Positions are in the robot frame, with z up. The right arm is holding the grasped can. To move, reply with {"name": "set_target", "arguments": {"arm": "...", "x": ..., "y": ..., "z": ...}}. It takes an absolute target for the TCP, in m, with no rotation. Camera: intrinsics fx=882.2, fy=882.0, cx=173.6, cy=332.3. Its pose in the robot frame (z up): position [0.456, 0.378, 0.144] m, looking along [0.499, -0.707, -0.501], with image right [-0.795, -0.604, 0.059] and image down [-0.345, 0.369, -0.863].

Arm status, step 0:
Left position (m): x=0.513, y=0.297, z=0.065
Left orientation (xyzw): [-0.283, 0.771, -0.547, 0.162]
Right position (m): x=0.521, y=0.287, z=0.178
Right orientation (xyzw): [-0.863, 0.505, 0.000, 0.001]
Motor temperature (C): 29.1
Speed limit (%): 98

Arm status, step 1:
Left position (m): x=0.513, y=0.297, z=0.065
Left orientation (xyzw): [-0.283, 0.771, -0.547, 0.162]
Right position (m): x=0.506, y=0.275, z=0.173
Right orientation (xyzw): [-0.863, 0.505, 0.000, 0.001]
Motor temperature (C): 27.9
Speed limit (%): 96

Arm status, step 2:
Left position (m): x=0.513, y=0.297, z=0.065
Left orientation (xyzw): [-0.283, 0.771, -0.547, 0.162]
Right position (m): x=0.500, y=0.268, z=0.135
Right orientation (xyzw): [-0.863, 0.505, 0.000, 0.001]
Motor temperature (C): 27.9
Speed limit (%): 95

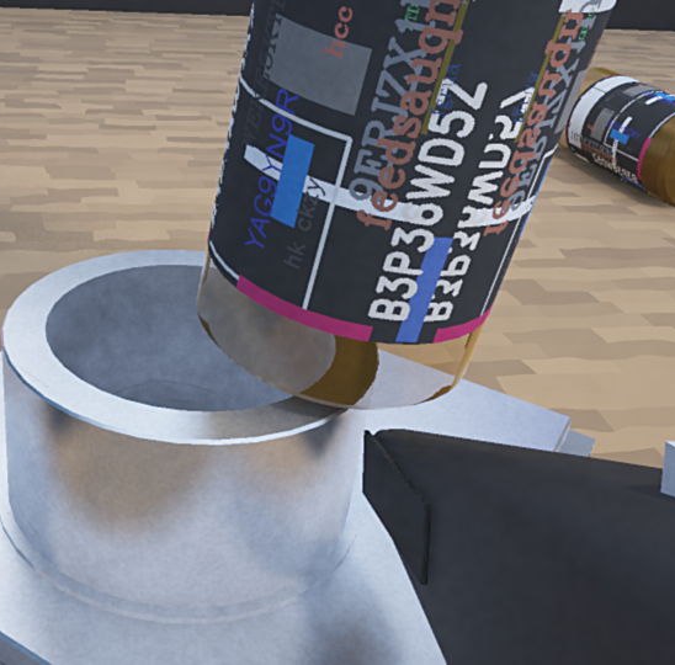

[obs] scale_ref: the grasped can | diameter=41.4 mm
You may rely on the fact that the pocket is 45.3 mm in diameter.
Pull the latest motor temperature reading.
27.9 C
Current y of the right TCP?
0.268 m
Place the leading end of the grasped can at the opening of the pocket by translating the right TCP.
{"name": "set_target", "arguments": {"arm": "right", "x": 0.519, "y": 0.278, "z": 0.133}}
